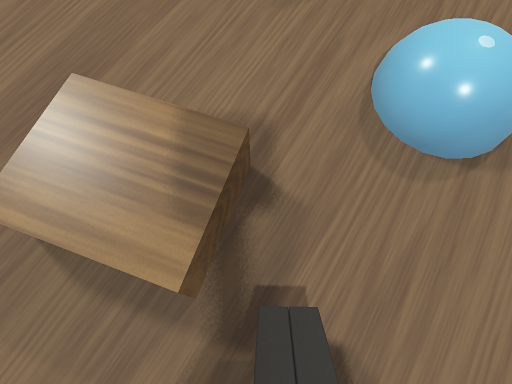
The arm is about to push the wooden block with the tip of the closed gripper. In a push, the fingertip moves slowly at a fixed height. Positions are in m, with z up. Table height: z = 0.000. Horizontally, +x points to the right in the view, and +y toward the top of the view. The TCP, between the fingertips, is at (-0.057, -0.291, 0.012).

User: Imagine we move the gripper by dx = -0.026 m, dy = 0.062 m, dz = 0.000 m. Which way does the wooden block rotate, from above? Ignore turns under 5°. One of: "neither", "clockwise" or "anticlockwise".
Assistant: anticlockwise
